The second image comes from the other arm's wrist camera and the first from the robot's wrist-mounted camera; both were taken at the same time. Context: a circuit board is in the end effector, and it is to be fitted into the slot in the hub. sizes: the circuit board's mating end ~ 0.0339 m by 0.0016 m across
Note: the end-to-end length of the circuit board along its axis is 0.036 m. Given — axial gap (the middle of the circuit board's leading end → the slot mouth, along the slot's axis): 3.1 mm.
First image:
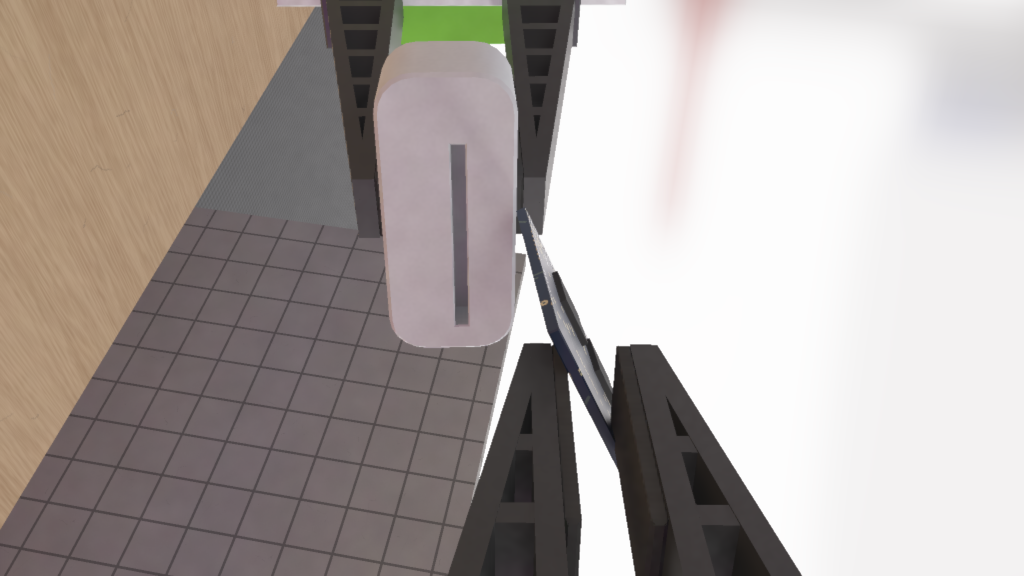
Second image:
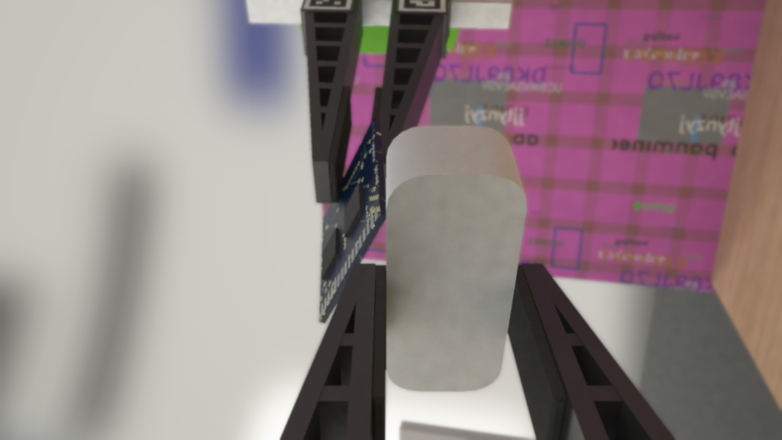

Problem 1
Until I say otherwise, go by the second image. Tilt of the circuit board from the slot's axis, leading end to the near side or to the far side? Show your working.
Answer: Leading end at [350, 273]
30 mm back along its center line: [349, 186]
If it were straight, that would be at [356, 191]
The difference has a component of 5.3 px to the near side
At about 3.38 px/mm, that's 5.3 / 3.38 = 1.6 mm
Its back end leans asin(1.6 / 30) = 3° that way, so its leading end points to the far side
Answer: far side

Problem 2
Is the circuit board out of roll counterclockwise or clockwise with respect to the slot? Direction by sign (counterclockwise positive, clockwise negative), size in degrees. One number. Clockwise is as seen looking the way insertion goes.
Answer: 24

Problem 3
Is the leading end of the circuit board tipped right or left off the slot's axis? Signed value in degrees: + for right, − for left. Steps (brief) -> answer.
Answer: Leading end at [350, 273]
30 mm back along its center line: [349, 186]
If it were straight, that would be at [356, 191]
The difference has a component of 6.4 px left
At about 4.08 px/mm, that's 6.4 / 4.08 = 1.6 mm
Its back end leans asin(1.6 / 30) = 3° that way, so its leading end points right
Answer: 3

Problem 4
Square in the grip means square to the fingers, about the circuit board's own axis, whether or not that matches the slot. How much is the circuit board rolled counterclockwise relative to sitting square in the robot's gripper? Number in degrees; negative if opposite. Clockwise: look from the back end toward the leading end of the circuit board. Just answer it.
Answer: 24

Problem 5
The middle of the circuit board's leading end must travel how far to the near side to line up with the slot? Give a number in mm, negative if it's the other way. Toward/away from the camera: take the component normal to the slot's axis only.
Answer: 7.9

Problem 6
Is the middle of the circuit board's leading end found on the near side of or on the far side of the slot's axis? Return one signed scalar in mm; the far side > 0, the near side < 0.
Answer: 7.9
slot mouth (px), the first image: [459, 241]
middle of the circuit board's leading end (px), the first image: [559, 289]
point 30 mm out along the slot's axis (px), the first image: [459, 349]
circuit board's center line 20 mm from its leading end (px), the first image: [580, 356]
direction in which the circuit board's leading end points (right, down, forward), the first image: [-0.10, -0.50, 0.86]
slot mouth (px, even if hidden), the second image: [433, 253]
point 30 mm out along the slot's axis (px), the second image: [426, 171]
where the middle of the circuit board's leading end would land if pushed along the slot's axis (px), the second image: [350, 283]
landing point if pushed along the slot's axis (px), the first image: [558, 280]

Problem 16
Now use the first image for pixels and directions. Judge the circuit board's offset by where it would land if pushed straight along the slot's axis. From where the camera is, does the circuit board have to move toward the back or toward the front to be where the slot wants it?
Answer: front

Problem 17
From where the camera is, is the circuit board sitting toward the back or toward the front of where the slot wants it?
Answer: back
